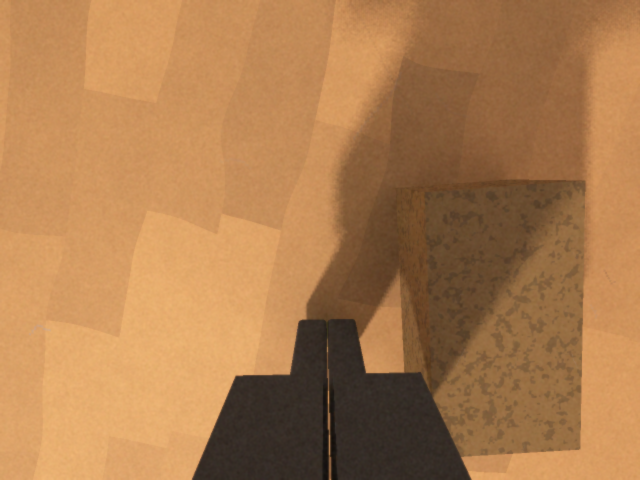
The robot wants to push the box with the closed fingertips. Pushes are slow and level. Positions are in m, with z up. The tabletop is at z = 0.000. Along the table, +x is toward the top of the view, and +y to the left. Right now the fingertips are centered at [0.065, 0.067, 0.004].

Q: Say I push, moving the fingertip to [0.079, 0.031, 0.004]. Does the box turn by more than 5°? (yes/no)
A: no
